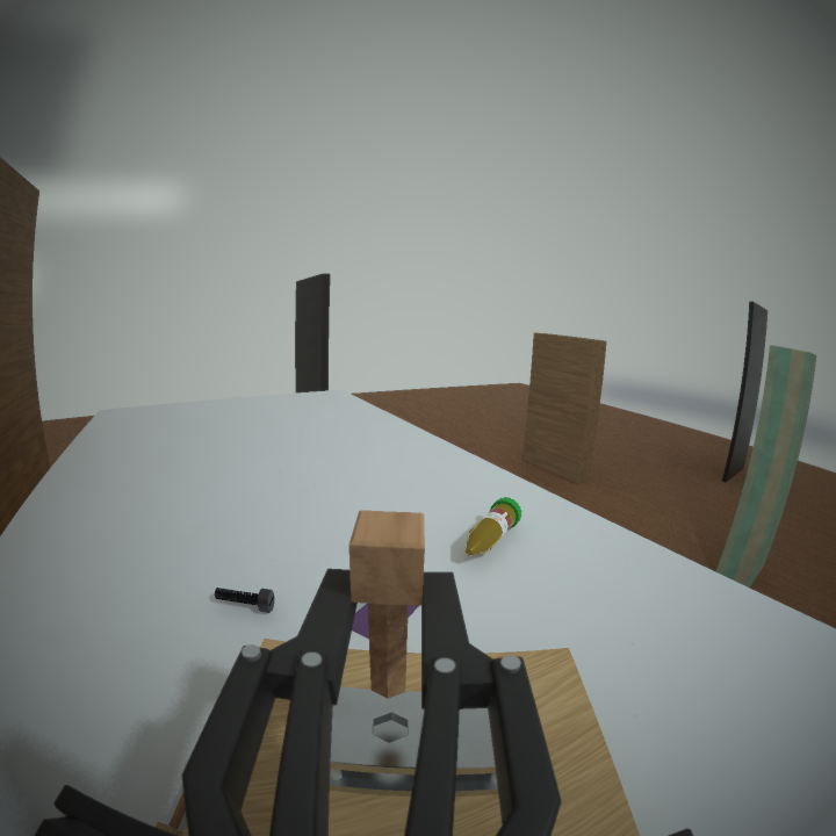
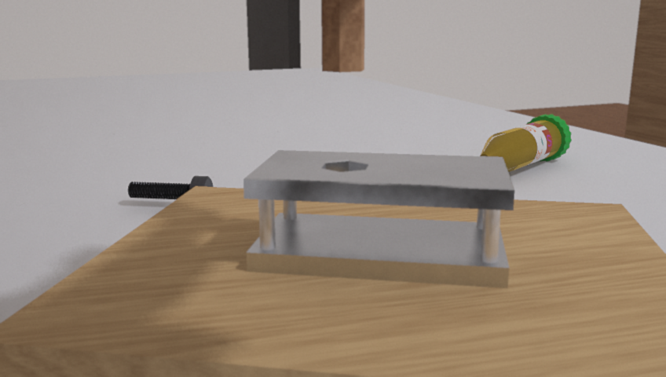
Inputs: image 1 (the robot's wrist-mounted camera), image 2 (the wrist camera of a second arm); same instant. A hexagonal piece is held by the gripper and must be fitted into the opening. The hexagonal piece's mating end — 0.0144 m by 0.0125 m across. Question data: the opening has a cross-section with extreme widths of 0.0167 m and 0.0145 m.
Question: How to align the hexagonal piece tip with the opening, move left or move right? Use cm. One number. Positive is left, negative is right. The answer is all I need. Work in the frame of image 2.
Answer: -0.05
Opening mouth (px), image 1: (390, 727)
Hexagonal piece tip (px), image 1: (388, 684)
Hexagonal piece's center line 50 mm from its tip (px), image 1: (388, 582)
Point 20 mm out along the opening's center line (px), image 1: (390, 700)
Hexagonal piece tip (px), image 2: (343, 70)
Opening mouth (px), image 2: (344, 165)
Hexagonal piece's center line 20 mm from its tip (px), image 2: (343, 4)
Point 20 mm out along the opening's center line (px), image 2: (344, 104)
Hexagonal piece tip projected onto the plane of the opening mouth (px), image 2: (343, 165)
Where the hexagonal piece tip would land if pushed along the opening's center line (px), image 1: (389, 727)
